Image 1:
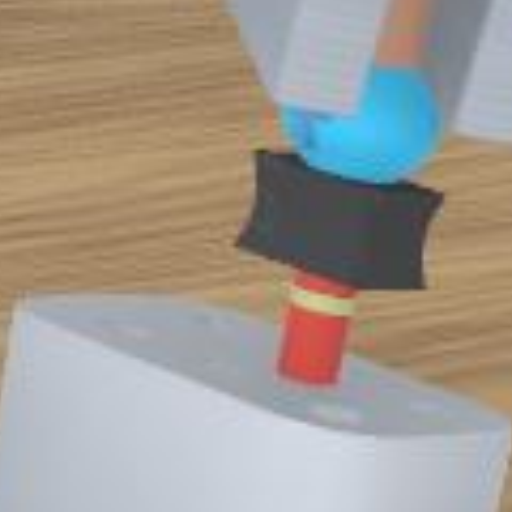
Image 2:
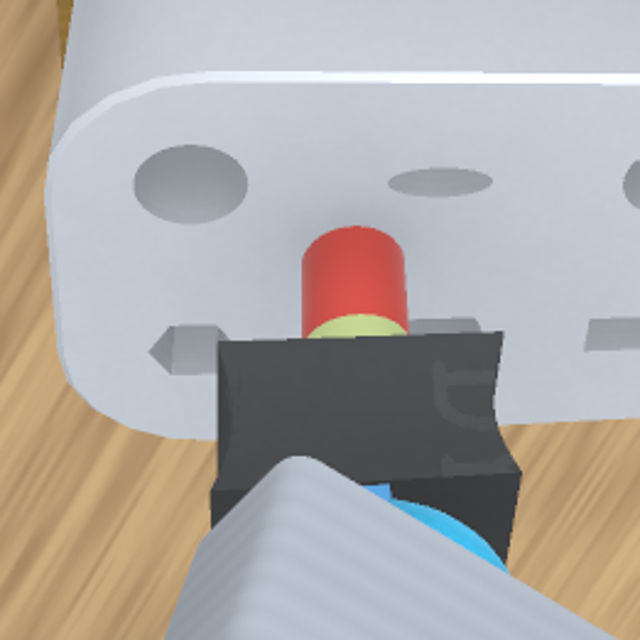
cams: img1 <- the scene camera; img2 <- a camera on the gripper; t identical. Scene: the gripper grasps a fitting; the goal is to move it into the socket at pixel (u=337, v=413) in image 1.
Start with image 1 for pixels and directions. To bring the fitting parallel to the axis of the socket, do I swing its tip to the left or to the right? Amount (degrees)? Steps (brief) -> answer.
Tip at (306, 378)
30 mm back along its center line: (366, 97)
If it were straight, that would be at (363, 96)
The difference has a component of 2.5 px to the right
At about 9.78 px/mm, that's 2.5 / 9.78 = 0.3 mm
Its tail end leans asin(0.3 / 30) = 1° that way, so its tip points to the left
So: 1 degree right
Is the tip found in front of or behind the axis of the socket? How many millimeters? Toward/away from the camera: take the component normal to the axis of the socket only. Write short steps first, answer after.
Image 1: tip at (306, 378), socket at (337, 413)
Image 2: tip at (353, 259), socket at (191, 185)
Let g be the gap along the axis, d the offset away from image 1's camera, and s the offset to the right in image 1
s ≈ -3.9 mm
In image 1 it looks 3.0 mm out along the axis: 0.98 g + 0.21 d = 3.0
In image 2 it looks 10.5 mm across the axis (right is positive): 0.67 d - 0.74 s = 10.5
Solving: g = 0.6 mm, d = 11.4 mm
So: 11.4 mm behind
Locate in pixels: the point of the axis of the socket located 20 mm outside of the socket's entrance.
(376, 222)
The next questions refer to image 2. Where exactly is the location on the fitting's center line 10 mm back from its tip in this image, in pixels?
(357, 378)
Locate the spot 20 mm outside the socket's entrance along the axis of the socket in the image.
(175, 444)
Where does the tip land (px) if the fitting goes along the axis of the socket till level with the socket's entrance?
(352, 252)
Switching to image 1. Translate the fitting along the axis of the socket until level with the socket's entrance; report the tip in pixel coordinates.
(305, 383)
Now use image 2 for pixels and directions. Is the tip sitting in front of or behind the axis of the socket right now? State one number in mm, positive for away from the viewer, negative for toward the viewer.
6.5
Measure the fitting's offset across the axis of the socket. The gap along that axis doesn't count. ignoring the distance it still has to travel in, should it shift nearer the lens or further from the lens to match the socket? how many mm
nearer the lens, 6.5 mm
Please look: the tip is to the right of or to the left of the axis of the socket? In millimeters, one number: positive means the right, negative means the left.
10.1
